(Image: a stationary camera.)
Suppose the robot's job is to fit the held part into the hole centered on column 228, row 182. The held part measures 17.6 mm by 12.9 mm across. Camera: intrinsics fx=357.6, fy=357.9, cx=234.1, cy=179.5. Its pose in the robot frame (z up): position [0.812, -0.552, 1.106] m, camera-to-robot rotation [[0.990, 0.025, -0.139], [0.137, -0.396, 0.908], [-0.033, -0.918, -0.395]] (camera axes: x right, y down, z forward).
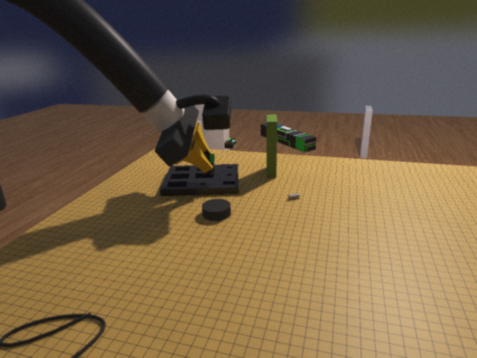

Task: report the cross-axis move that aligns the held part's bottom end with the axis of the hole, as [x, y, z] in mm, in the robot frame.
[30.6, 3.8, 0.0]

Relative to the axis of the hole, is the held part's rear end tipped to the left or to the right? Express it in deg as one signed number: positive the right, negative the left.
2

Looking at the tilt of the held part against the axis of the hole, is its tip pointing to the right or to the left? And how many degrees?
2° left

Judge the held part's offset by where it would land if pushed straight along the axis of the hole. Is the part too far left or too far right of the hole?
left

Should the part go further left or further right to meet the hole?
right

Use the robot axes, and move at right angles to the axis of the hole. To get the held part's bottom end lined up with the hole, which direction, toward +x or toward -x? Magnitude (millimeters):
31 mm +x

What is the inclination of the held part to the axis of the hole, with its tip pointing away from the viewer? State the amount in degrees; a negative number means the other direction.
-22

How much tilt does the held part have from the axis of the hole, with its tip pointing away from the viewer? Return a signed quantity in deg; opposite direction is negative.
-22

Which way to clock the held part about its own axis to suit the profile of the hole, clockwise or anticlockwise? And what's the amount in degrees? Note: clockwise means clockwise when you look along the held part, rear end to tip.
Can't tell exactly from this view: somewhere between 26° clockwise and 17° anticlockwise. I'd look again from closer, or from another side.

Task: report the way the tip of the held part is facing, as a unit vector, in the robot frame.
[0.04, -0.37, -0.93]

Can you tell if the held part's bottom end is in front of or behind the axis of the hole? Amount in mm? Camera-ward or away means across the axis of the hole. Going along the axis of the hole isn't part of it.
Unclear from this view: somewhere between 3 mm in front and 14 mm behind. A closer look or another angle would help.
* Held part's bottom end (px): (209, 175)
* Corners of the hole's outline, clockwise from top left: (223, 181), (234, 180), (234, 184), (222, 184)
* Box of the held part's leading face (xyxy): [203, 174, 215, 175]
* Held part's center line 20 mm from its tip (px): (208, 162)
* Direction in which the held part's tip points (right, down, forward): [0.02, 1.00, 0.02]
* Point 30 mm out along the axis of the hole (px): (228, 165)
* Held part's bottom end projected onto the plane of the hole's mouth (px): (209, 183)
